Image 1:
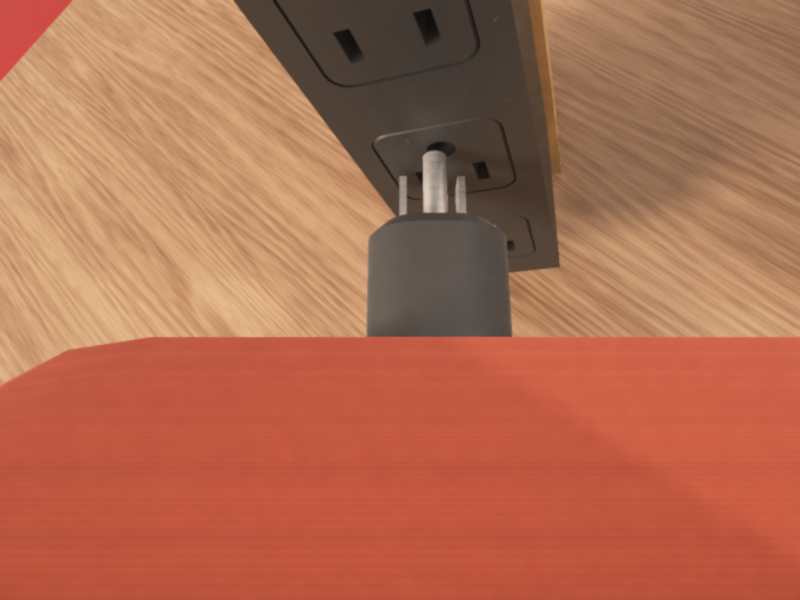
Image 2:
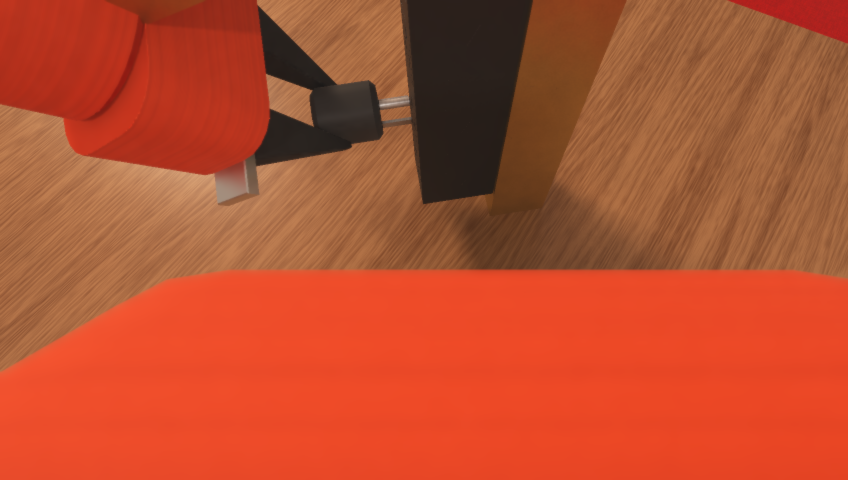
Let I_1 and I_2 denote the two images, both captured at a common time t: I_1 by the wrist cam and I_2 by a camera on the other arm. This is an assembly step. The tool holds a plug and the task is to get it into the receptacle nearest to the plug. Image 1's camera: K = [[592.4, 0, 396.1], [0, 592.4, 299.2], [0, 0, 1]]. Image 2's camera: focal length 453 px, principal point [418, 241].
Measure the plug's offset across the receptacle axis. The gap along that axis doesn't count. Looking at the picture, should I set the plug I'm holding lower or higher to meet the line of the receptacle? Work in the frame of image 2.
lower

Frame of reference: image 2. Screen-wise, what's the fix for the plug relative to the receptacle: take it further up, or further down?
Take it further down on the screen.

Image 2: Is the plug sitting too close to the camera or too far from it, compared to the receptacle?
Too far
